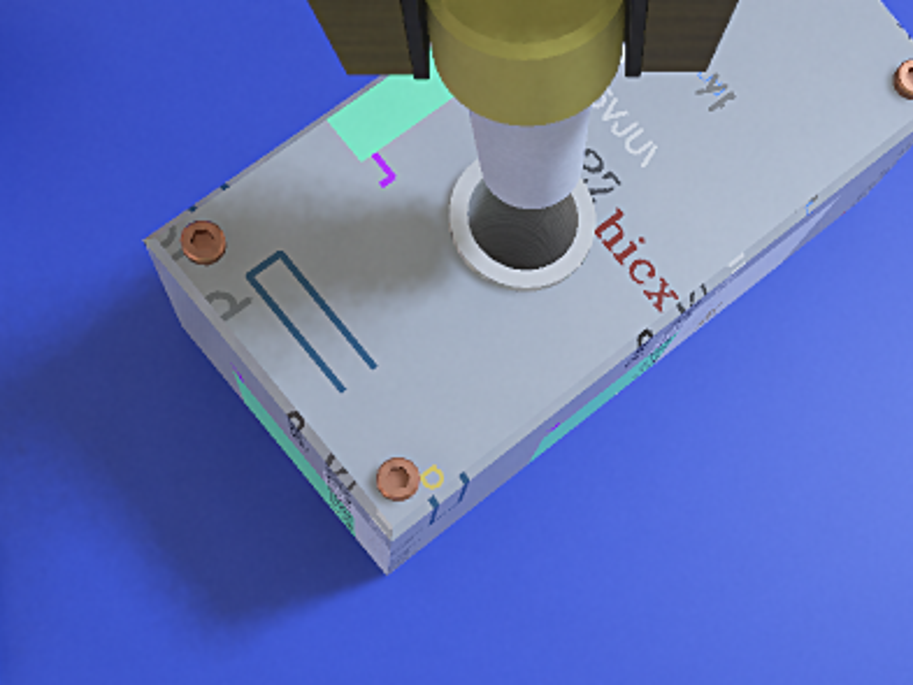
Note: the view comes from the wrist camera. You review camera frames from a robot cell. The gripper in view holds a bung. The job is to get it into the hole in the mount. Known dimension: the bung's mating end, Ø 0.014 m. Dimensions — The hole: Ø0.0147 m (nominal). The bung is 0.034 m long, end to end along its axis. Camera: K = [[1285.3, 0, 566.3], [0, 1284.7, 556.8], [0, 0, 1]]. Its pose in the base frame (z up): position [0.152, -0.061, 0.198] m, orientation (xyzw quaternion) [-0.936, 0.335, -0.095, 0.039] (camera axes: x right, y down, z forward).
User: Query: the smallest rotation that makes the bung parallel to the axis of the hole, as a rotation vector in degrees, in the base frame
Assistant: [11, 2, 0]

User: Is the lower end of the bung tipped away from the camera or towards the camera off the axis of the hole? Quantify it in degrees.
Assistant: Towards, 4.4°

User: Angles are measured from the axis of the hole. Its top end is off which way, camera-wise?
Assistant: Away from the camera.

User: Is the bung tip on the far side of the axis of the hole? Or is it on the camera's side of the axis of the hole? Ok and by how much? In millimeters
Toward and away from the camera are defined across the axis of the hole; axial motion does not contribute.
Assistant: 0 mm

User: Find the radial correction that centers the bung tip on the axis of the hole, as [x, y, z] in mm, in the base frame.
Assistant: [0.7, -0.6, 0.0]

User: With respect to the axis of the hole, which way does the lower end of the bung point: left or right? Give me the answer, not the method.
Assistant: Right

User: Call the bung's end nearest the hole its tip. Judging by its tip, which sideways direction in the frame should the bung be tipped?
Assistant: Left
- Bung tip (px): (531, 163)
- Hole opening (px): (523, 216)
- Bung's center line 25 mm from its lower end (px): (526, 26)
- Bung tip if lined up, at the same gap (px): (539, 163)
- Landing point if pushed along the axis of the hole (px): (516, 216)
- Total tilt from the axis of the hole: 10.7°
